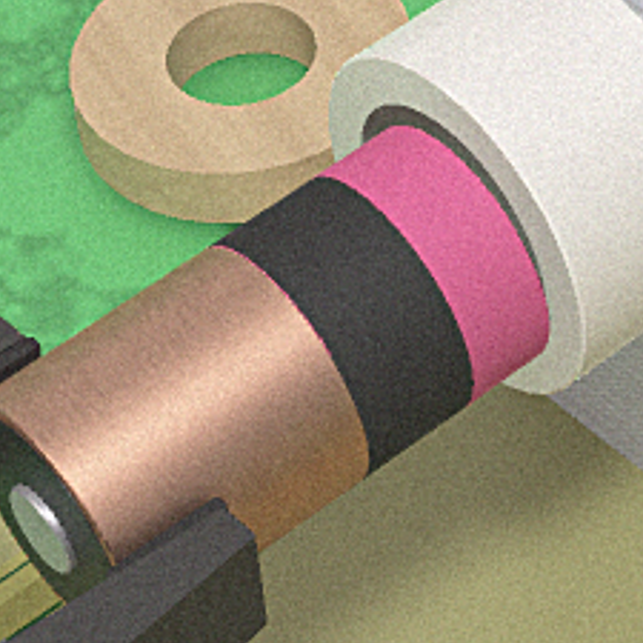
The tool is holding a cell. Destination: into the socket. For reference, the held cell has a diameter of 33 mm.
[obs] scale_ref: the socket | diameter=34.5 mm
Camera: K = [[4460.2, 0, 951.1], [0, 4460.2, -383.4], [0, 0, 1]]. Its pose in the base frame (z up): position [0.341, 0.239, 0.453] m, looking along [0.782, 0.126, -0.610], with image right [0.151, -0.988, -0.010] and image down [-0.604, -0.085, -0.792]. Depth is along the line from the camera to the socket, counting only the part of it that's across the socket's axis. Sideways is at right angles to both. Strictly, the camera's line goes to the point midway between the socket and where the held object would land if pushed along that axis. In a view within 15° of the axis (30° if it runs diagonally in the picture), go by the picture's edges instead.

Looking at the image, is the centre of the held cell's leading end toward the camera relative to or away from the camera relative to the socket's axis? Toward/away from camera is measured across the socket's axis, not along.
Toward

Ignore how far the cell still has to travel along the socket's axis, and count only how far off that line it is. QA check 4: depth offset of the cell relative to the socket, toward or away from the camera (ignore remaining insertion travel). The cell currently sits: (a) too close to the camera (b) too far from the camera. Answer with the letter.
a

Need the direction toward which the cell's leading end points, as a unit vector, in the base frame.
[0.79, -0.62, 0.05]

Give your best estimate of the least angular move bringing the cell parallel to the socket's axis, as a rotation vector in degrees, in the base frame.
[2, 2, 2]

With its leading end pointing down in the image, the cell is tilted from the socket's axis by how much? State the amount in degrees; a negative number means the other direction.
0

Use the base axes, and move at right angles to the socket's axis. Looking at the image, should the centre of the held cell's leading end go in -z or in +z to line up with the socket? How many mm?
-z, 1.2 mm

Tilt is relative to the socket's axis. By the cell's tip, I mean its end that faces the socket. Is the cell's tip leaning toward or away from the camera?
It's leaning toward the camera.

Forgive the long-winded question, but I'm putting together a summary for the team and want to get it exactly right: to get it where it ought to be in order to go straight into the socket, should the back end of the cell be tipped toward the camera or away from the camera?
Toward

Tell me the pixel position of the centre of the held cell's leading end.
(465, 240)

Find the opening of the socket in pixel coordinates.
(452, 226)

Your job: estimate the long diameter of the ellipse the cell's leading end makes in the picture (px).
272 px

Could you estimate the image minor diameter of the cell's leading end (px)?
98 px

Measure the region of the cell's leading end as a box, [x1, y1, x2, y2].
[380, 123, 552, 356]

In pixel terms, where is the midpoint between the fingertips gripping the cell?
(135, 460)

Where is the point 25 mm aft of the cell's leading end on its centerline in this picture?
(300, 353)

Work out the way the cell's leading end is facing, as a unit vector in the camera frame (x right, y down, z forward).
[0.73, -0.46, 0.51]

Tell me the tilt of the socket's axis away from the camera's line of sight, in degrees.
65°

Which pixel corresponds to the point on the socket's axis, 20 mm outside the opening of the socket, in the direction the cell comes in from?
(324, 313)

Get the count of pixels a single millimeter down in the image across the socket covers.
8.2

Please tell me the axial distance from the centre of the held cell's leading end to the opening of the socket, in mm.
1.1 mm

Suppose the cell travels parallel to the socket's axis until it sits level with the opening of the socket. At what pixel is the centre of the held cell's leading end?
(472, 235)
